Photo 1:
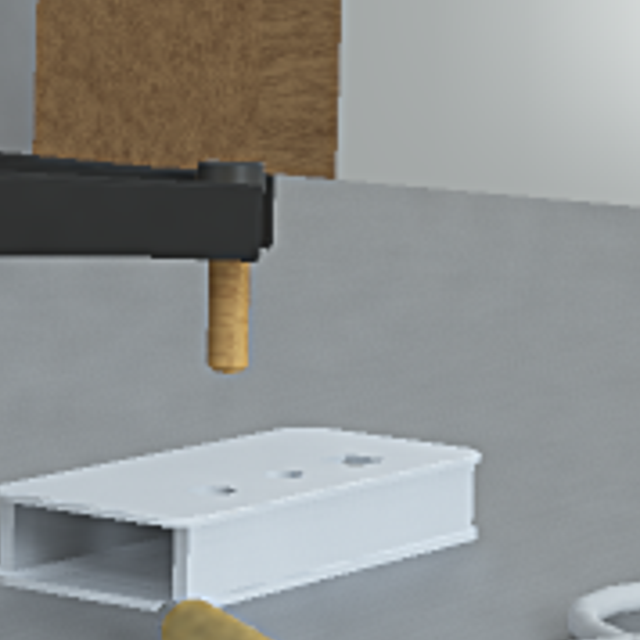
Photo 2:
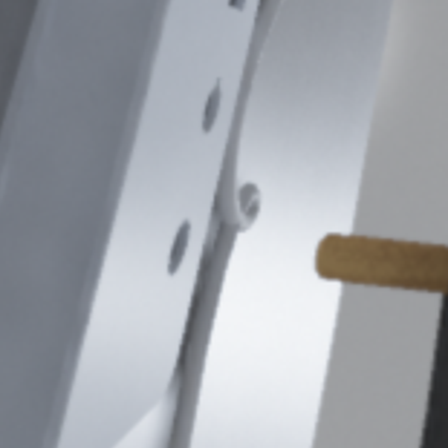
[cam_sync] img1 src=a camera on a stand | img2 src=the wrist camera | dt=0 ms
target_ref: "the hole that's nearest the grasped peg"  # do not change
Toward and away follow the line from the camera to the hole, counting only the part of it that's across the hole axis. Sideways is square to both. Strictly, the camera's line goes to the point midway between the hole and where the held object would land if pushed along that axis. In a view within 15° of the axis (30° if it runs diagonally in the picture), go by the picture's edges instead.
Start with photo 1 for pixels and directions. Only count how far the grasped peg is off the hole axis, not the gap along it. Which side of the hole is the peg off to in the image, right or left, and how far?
Right, 2.3 mm
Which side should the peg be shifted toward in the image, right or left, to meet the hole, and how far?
Left, 2.3 mm
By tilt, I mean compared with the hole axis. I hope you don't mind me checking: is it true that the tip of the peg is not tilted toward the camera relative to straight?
No
